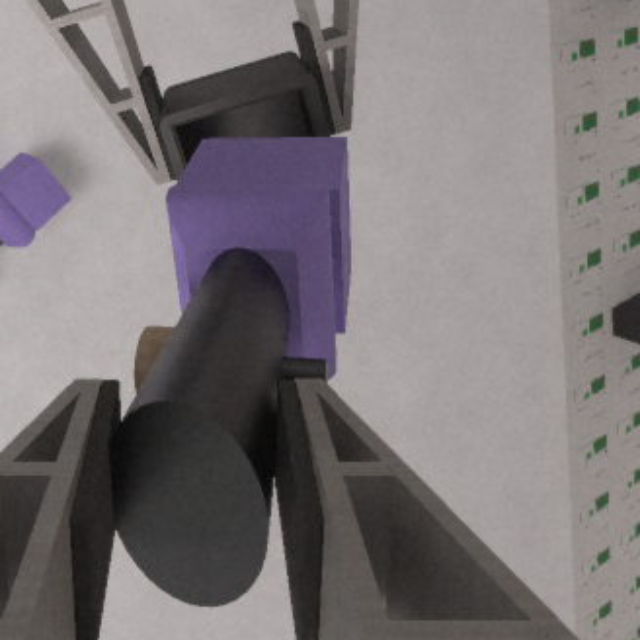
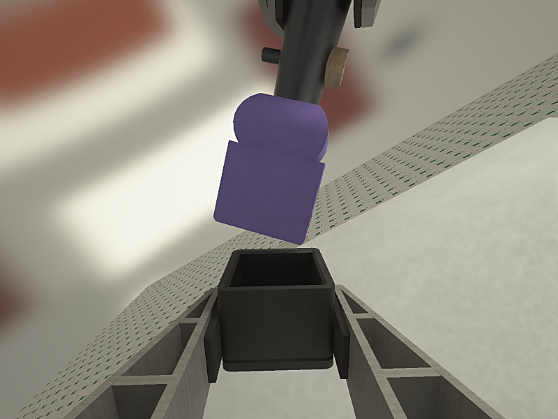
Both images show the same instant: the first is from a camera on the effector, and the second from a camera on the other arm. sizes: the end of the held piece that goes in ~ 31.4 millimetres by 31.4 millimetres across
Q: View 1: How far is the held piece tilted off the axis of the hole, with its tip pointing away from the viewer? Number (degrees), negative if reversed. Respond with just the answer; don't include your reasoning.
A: -1

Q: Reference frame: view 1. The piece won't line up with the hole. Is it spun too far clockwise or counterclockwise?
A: It's spun 11° too far clockwise.

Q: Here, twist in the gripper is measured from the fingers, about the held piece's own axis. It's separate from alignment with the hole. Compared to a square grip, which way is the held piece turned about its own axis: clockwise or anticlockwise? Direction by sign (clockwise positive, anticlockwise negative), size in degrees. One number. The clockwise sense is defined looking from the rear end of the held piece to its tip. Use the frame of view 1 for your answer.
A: -6

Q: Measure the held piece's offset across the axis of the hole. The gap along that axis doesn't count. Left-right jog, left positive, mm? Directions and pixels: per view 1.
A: 3 mm

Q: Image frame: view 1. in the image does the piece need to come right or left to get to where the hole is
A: left

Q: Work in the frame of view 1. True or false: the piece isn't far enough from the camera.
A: False

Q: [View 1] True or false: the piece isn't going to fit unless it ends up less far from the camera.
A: True
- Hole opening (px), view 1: (256, 169)
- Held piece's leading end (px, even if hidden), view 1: (279, 199)
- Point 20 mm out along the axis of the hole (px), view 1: (263, 200)
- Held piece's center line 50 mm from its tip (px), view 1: (239, 333)
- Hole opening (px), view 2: (276, 265)
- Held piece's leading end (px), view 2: (266, 224)
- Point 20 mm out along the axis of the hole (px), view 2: (274, 214)
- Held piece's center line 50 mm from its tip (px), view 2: (298, 90)
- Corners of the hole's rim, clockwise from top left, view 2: (240, 252), (311, 250), (323, 283), (228, 285)
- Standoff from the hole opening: 1.6 cm
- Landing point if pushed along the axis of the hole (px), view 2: (267, 262)
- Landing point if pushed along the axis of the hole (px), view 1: (271, 175)
